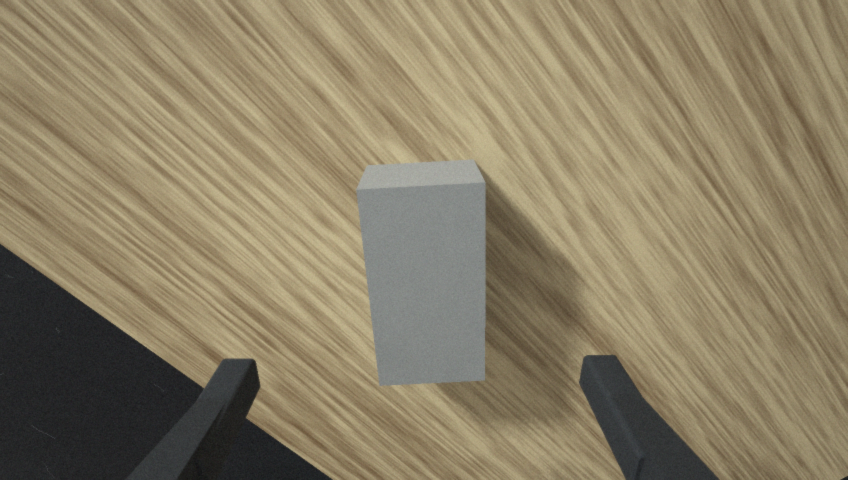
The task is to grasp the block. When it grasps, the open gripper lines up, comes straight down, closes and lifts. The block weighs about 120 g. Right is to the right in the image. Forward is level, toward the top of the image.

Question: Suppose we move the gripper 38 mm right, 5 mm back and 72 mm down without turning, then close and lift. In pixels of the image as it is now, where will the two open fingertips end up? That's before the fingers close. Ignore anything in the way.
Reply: [406, 268] and [611, 267]

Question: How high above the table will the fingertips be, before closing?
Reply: 13 mm

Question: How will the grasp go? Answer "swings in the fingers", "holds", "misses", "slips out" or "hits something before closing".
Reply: hits something before closing

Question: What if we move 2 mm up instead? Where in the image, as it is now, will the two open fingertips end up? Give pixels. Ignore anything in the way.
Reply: [255, 379] and [583, 375]

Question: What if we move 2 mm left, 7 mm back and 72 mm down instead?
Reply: [312, 273] and [516, 272]

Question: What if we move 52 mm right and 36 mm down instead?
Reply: [443, 302] and [693, 300]

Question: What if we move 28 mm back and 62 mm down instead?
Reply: [316, 327] and [522, 325]

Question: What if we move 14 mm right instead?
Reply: [308, 372] and [629, 369]

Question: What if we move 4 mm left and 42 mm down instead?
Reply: [286, 295] and [530, 293]

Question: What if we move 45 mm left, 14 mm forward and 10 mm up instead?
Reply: [44, 354] and [415, 351]
